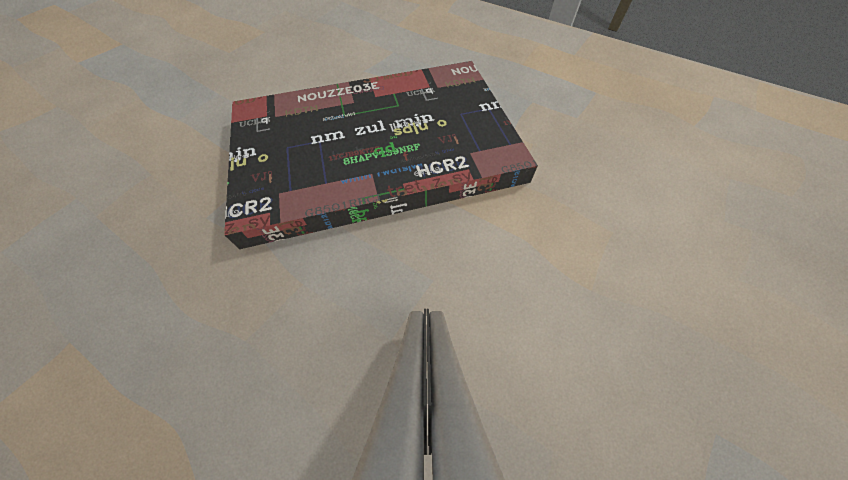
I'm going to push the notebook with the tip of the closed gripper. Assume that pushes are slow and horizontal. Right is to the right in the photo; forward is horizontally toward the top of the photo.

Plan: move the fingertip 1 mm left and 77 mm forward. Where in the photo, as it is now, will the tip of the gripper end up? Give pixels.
(423, 161)

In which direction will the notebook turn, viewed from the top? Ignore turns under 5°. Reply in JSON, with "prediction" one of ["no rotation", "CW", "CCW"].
{"prediction": "CCW"}
